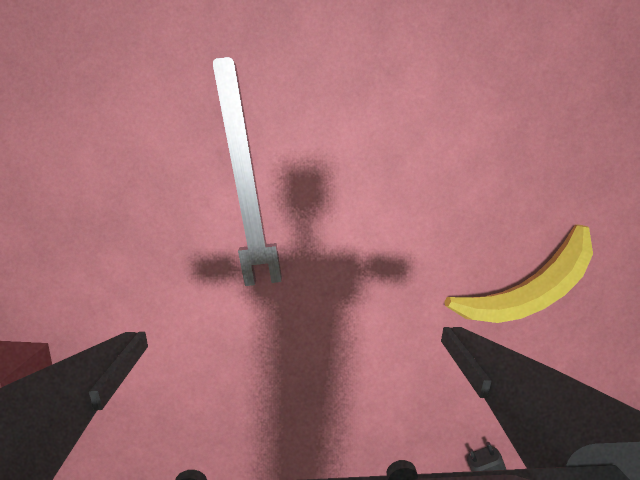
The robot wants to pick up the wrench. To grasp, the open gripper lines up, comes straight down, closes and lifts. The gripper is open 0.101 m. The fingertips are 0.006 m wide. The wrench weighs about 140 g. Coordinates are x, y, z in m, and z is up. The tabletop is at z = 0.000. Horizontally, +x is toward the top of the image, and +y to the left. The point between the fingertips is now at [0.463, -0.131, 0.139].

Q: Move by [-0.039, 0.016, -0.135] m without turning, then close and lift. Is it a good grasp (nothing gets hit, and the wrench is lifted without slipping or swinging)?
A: Yes.
